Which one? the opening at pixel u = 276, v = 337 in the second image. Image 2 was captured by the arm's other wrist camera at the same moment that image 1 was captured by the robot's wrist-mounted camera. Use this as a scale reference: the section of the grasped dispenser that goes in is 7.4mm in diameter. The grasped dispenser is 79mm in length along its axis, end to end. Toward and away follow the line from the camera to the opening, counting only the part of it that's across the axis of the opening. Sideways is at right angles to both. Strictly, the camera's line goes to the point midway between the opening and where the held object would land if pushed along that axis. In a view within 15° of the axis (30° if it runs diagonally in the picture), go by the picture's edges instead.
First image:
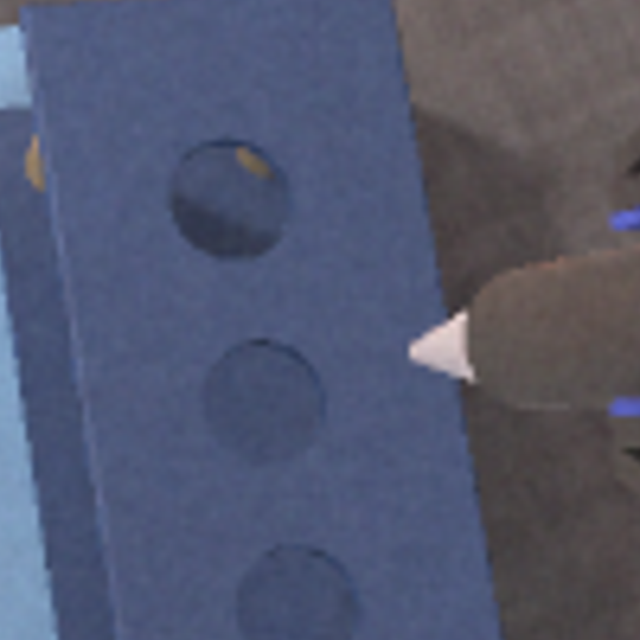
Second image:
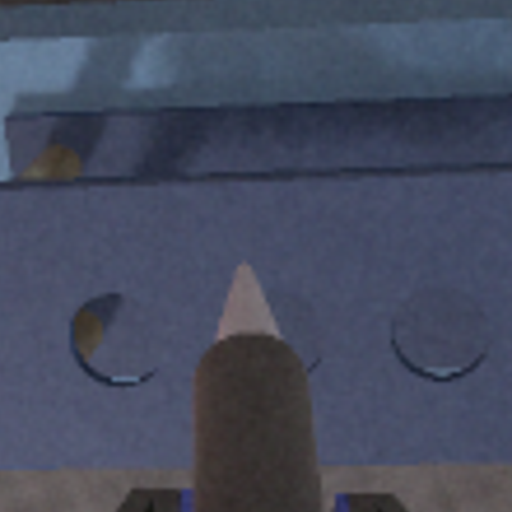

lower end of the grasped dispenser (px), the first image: (418, 352)
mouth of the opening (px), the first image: (264, 402)
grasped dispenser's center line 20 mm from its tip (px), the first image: (496, 342)
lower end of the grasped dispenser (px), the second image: (244, 271)
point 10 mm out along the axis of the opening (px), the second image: (259, 374)
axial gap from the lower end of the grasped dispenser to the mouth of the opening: 9.7 mm
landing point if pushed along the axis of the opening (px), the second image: (261, 239)
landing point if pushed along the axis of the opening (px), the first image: (385, 379)
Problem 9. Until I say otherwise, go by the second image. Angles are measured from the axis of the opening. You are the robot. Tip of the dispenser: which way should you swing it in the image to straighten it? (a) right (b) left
a
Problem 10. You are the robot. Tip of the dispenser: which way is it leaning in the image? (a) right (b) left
b
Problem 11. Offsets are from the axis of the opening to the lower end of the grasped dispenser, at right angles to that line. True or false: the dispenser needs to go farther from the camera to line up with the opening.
True
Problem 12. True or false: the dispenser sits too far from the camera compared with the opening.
False
